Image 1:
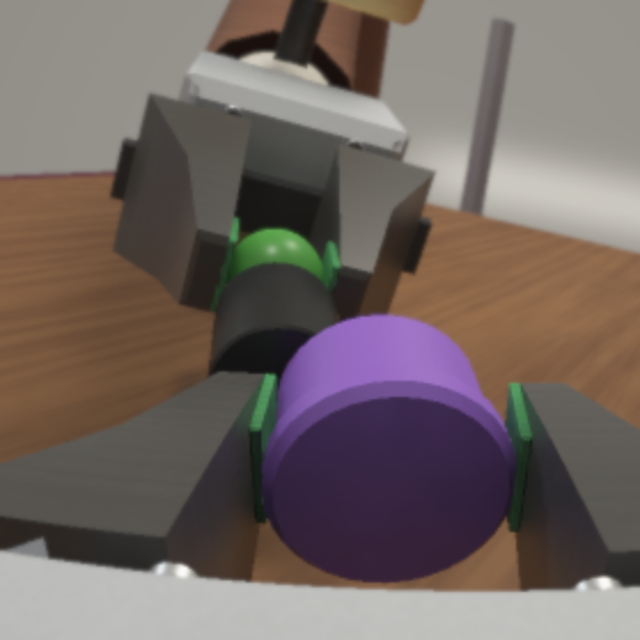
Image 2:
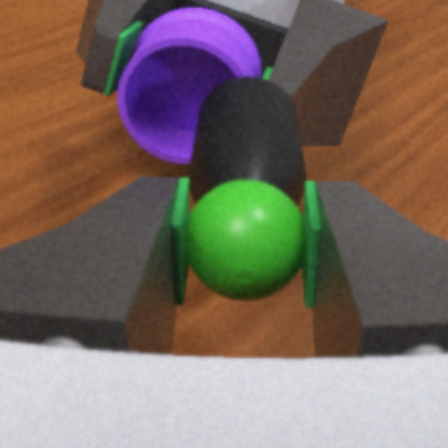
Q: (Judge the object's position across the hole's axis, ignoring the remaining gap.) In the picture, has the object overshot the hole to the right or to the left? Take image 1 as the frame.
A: It has overshot to the left.
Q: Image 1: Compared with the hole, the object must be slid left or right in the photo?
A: Right
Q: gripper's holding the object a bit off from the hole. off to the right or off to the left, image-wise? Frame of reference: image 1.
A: to the left
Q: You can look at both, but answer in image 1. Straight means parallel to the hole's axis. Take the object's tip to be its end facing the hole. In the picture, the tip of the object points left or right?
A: right
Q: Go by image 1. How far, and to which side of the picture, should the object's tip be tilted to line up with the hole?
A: 3° to the left
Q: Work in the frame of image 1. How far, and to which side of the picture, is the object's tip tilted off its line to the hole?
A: 3° to the right
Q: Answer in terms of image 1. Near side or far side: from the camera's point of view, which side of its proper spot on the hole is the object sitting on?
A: Near side
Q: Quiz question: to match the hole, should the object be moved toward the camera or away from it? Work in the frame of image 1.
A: Away from it
